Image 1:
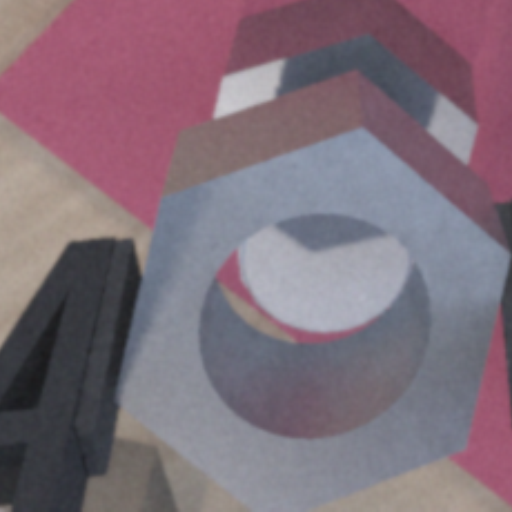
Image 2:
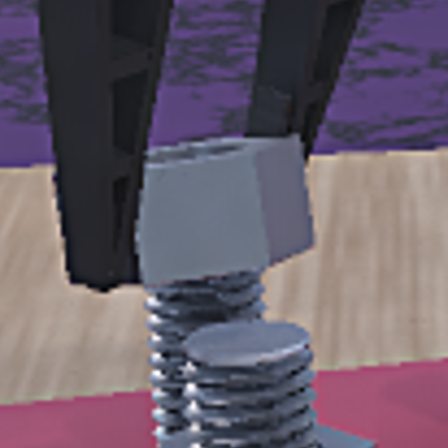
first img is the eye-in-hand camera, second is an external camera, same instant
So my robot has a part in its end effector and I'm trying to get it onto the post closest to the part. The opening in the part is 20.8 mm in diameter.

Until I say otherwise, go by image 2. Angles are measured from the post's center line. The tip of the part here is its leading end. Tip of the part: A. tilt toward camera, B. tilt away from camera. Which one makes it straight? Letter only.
B
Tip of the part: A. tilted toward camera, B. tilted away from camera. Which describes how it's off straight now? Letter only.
A
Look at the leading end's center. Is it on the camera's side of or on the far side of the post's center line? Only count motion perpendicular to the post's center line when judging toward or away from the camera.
far side
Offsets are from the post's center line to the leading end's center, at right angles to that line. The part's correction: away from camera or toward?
Toward the camera.
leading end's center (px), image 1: (316, 244)
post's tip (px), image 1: (327, 259)
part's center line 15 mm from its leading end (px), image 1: (316, 315)
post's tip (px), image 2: (246, 337)
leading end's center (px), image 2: (194, 266)
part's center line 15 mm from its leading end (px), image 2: (179, 167)
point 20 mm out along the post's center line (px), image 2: (237, 208)
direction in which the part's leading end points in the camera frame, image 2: [0.12, 0.98, 0.16]
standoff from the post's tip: 10.1 mm
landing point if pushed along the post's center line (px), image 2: (198, 330)
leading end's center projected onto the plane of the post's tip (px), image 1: (322, 189)
